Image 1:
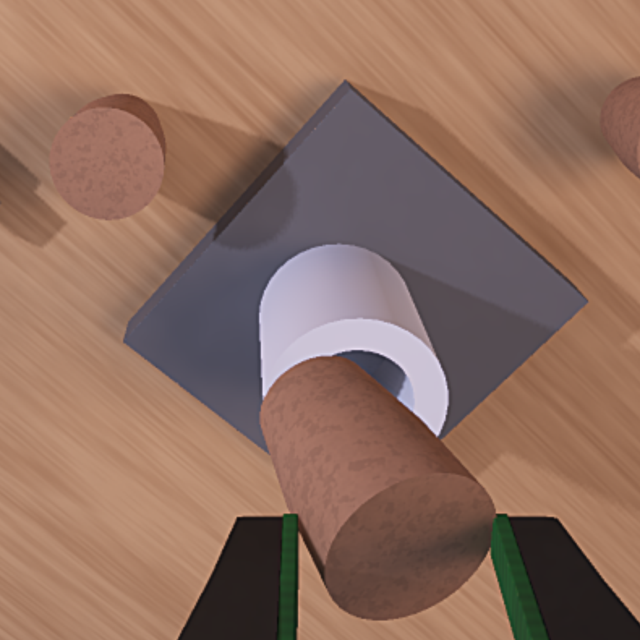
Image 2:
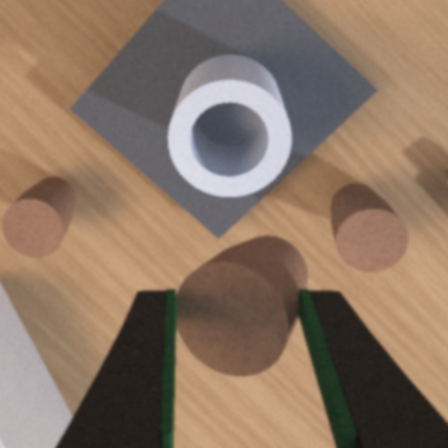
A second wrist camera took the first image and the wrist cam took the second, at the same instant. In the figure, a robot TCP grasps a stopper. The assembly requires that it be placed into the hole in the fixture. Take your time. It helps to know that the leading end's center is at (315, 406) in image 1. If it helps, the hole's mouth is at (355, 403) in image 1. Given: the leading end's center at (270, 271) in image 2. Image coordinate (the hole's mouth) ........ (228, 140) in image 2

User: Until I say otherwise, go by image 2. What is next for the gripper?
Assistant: Swing the stopper's back end 17° right and 10° away from the camera, pivoting on its leading end. Shift the stopper 8 mm left and 19 mm toward the camera. Then push it straight in.

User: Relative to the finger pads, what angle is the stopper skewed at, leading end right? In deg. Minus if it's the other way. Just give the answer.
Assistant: 21
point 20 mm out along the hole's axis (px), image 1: (368, 463)
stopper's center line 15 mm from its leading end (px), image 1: (362, 475)
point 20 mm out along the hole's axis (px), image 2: (228, 164)
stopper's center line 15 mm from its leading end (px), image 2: (250, 294)
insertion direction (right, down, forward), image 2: [0.15, -0.30, 0.94]
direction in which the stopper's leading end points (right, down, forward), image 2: [0.45, -0.14, 0.88]
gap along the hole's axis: 36 mm
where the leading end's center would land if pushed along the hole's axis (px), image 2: (262, 206)
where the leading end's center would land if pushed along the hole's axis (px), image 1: (300, 305)

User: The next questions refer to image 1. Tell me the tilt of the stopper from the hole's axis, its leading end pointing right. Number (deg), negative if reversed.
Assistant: -16

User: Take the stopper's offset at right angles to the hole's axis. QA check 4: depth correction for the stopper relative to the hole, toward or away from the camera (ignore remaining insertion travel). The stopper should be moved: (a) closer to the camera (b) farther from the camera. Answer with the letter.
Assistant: b

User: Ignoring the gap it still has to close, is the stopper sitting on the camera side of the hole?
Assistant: Yes
